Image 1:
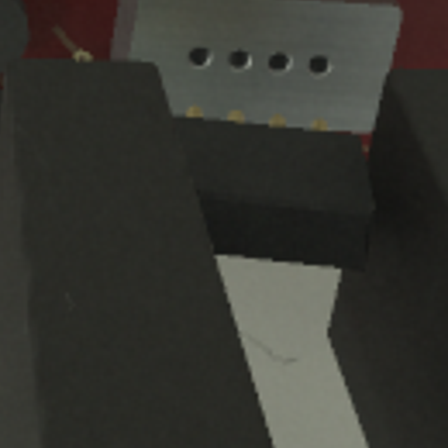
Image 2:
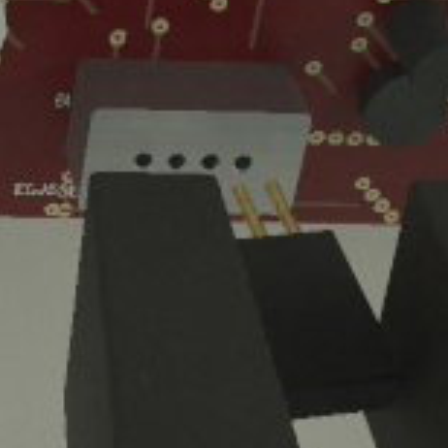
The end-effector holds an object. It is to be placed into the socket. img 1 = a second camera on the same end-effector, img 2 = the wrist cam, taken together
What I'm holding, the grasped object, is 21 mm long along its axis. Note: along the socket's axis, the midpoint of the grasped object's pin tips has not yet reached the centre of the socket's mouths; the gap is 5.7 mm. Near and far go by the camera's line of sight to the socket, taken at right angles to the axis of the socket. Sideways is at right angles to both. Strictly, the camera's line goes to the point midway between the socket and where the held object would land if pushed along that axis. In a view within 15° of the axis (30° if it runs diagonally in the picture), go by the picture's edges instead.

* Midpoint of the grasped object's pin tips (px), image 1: [256, 119]
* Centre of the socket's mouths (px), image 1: [259, 61]
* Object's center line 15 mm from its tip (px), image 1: [262, 196]
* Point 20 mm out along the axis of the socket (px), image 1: [311, 216]
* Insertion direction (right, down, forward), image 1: [0.04, -0.54, 0.84]
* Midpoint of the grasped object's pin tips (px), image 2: [221, 190]
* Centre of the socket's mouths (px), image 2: [193, 162]
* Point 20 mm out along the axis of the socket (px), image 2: [248, 322]
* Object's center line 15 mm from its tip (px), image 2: [290, 339]
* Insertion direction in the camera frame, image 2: [-0.05, -0.64, 0.77]
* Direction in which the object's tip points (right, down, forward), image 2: [-0.19, -0.75, 0.63]
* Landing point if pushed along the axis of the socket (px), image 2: [206, 148]
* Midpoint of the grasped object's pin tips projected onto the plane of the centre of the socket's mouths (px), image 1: [243, 79]

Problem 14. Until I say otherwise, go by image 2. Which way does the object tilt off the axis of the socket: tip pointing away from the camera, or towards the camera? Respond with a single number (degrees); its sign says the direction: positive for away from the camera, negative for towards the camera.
-12

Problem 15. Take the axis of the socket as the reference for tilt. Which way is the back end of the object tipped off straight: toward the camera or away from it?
The back end is tipped away from the camera.

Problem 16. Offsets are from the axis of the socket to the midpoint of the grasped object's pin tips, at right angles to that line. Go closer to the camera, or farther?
Farther.

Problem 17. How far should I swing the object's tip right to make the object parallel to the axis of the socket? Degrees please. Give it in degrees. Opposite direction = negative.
4

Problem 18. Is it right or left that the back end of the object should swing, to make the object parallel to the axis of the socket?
Left

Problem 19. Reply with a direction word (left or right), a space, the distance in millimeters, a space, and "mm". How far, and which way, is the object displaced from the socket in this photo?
right 1.3 mm

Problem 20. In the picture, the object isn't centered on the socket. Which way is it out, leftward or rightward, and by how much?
Rightward, 1.3 mm

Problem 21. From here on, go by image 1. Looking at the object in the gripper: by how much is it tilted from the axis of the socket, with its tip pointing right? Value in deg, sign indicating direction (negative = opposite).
4

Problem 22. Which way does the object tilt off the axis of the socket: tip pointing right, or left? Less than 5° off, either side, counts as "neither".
neither

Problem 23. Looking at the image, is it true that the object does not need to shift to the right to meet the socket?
No
